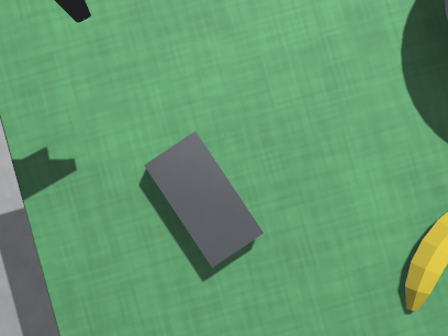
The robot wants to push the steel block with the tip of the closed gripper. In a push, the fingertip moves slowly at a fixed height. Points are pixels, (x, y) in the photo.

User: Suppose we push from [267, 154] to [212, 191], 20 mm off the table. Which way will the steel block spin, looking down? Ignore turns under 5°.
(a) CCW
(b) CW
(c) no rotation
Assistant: c
